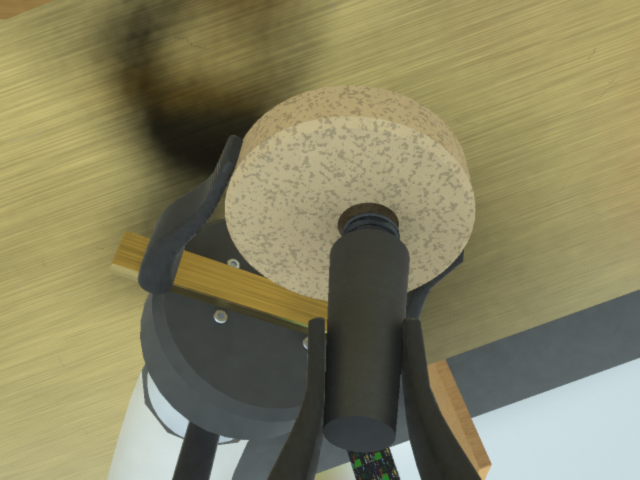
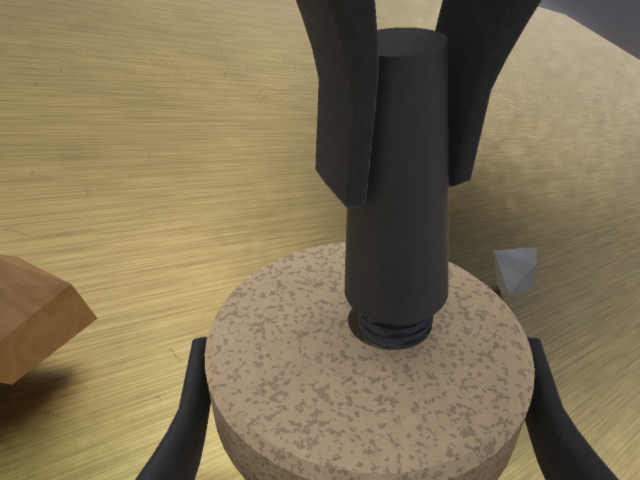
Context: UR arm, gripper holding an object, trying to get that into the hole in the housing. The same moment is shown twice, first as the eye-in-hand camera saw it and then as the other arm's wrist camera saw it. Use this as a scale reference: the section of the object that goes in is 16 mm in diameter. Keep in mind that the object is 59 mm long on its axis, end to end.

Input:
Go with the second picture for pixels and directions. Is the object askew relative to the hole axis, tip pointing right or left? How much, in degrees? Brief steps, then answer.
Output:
Tip at (395, 323)
50 mm back along its center line: (398, 98)
If it were straight, that would be at (419, 97)
The difference has a component of 20.6 px left
At about 6.35 px/mm, that's 20.6 / 6.35 = 3.2 mm
Its back end leans asin(3.2 / 50) = 4° that way, so its tip points right
So: 4° right

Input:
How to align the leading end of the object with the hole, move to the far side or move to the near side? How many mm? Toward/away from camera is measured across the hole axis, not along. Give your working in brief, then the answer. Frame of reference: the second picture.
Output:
The second picture: tip at (395, 323), hole at (386, 320)
The first picture: tip at (370, 232), hole at (368, 225)
Let g be the gap along the axis, d the offset away from the second picture's camera, and s the offset to the right in the second picture
s ≈ 1.9 mm
In the second picture it looks -0.4 mm out along the axis: 0.72 g + 0.7 d - 0.01 s = -0.4
In the first picture it looks 2.0 mm out along the axis: 0.69 g - 0.57 d + 0.46 s = 2.0
Solving: g = 0.6 mm, d = -1.2 mm
So: 1.2 mm to the far side
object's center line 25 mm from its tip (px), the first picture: (366, 302)
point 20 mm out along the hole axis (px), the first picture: (369, 281)
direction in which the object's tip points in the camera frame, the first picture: [0.10, -0.68, 0.72]
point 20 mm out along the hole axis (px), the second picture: (393, 246)
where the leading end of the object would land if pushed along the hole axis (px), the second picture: (395, 325)
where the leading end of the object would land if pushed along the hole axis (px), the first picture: (370, 231)

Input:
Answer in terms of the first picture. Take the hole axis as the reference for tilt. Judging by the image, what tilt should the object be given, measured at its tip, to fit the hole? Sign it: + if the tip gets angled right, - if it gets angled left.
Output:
-3°

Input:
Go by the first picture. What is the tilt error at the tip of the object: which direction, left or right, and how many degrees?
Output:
Right, 3°
